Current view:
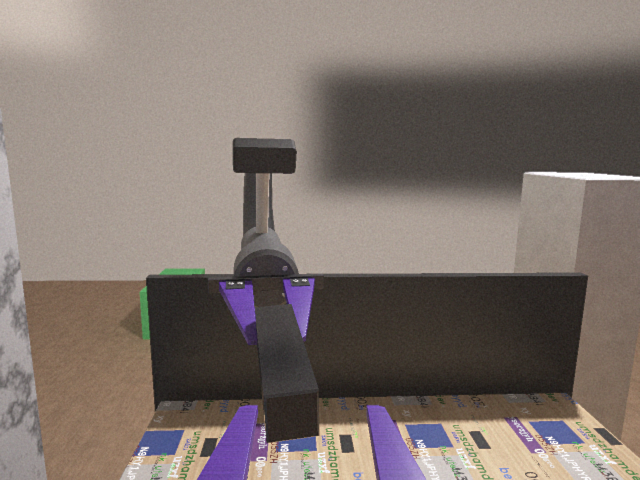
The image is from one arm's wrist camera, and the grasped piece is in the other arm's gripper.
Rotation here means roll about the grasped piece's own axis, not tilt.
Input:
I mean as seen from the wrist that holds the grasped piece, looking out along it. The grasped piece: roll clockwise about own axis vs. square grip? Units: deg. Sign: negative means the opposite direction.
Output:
+2.4
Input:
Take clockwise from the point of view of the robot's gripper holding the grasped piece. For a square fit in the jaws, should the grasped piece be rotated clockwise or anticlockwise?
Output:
anticlockwise
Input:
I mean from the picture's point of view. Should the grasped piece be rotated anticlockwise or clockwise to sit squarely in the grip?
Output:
clockwise
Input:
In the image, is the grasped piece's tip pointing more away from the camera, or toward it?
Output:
toward
